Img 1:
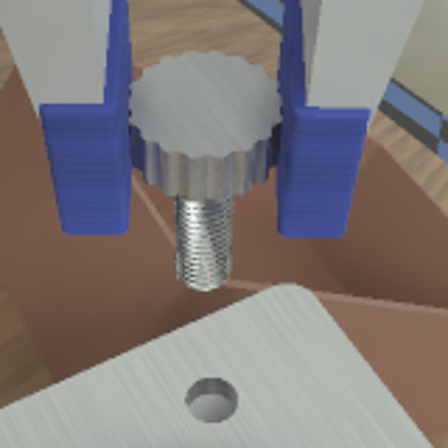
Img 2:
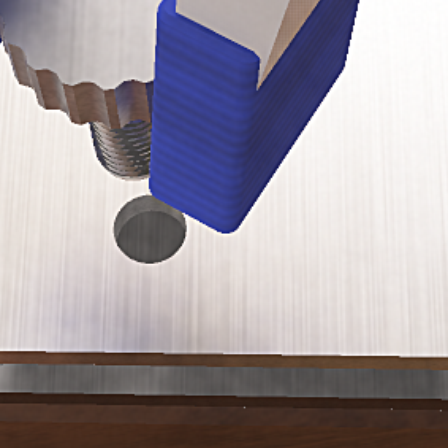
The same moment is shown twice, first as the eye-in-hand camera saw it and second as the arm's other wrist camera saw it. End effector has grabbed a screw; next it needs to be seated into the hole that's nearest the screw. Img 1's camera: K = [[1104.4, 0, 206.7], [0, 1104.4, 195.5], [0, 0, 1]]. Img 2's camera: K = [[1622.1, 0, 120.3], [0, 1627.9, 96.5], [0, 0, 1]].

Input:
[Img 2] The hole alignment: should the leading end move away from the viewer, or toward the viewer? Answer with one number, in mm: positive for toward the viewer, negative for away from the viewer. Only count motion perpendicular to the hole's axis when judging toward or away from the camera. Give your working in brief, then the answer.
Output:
Img 2: leading end at (134, 145), hole at (149, 228)
Img 1: leading end at (202, 269), hole at (211, 399)
Let g be the gap along the axis, d the offset away from img 2's camera, and s the offset to the right in img 2
s ≈ -0.2 mm
In img 2 it looks 8.3 mm out along the axis: 0.36 g + 0.93 d = 8.3
In img 1 it looks 18.1 mm out along the axis: 0.53 g - 0.64 d - 0.56 s = 18.1
Solving: g = 30.5 mm, d = -2.9 mm
Answer: -2.9
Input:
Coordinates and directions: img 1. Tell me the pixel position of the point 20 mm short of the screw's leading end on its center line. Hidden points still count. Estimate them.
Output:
(204, 172)
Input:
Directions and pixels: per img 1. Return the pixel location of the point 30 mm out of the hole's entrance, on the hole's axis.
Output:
(214, 285)
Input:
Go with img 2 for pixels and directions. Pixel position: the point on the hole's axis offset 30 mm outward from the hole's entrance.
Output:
(132, 120)
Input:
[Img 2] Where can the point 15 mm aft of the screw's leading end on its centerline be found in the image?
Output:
(123, 78)
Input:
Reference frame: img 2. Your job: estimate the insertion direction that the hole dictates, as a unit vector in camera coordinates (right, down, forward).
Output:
[0.07, 0.43, 0.90]
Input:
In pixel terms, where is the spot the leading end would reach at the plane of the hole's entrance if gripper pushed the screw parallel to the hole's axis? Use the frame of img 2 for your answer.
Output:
(151, 252)
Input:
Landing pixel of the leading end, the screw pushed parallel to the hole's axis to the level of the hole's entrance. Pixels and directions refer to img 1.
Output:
(201, 386)
